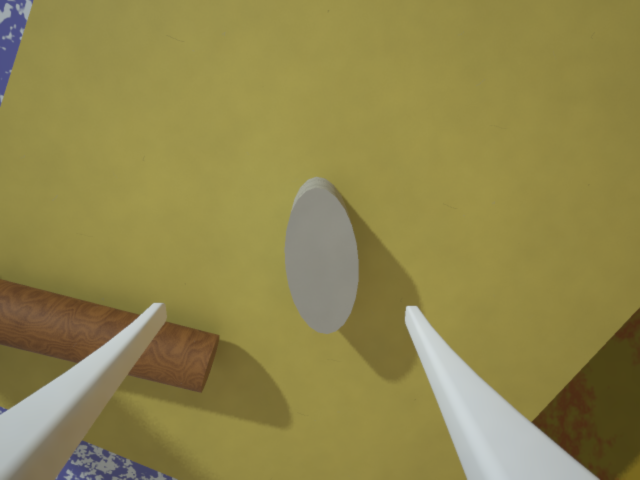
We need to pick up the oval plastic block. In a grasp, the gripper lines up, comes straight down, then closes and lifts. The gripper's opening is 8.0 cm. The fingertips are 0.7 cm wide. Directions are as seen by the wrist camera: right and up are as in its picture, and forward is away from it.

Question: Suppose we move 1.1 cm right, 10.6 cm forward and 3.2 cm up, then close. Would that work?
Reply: Yes

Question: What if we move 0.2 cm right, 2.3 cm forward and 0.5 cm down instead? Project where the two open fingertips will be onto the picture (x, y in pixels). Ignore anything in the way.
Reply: (194, 314) and (398, 316)

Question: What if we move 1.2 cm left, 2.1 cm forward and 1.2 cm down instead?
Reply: (156, 330) and (361, 333)

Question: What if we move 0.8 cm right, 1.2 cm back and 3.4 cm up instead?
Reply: (176, 204) and (439, 208)
